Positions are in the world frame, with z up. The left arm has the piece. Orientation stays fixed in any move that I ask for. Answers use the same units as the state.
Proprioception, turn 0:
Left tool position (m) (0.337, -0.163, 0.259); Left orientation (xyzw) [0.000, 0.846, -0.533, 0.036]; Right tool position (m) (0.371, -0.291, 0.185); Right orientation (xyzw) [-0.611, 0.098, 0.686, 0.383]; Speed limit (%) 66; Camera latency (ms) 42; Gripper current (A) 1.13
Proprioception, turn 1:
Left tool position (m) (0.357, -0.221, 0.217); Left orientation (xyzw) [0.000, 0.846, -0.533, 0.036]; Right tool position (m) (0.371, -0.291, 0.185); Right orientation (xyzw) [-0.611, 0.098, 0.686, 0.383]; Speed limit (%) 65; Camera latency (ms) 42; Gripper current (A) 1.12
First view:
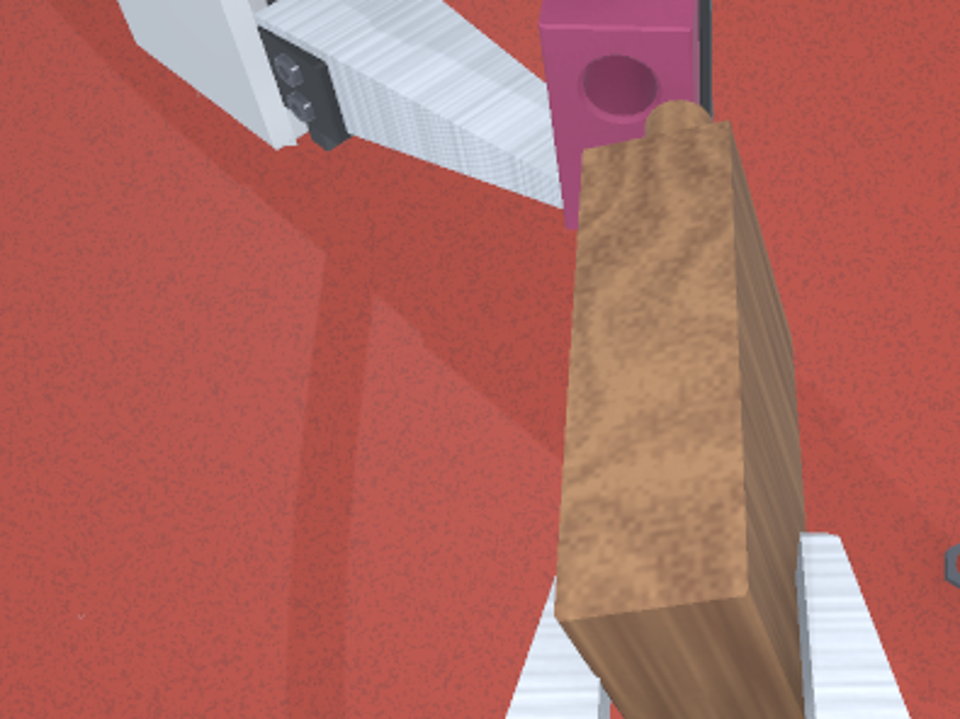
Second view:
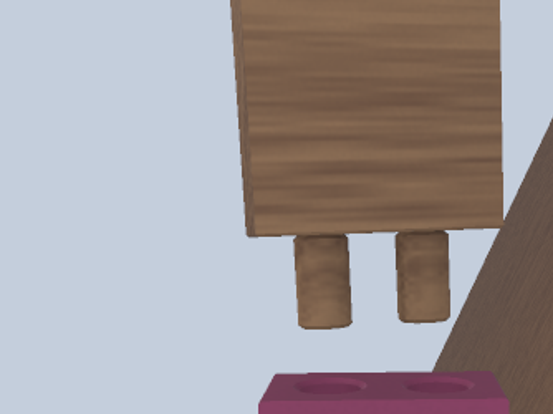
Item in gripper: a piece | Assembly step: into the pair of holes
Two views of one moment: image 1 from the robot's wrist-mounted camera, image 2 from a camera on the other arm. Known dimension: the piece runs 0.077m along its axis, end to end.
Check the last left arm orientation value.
[0.000, 0.846, -0.533, 0.036]
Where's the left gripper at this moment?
(0.357, -0.221, 0.217)
